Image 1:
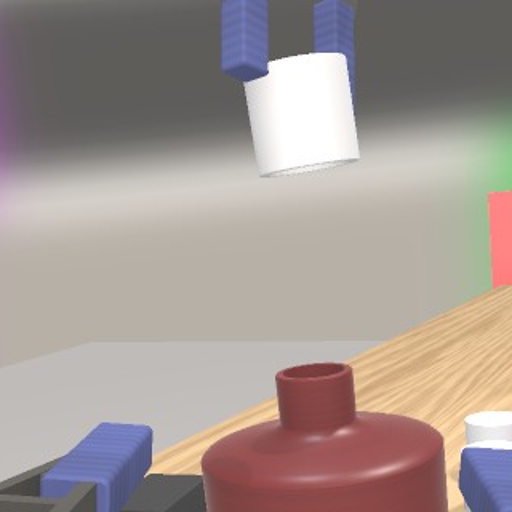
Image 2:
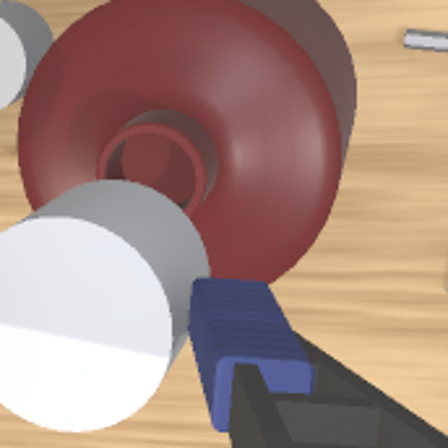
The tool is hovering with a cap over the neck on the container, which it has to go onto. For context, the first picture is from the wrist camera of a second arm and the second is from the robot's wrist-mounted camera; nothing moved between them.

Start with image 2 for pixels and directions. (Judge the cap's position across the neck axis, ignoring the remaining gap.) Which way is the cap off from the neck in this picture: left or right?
right
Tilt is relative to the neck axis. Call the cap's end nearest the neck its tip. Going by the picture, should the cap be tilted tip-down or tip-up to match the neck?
tip-up
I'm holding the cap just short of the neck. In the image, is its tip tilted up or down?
Down
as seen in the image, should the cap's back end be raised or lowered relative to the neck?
it should be lowered.
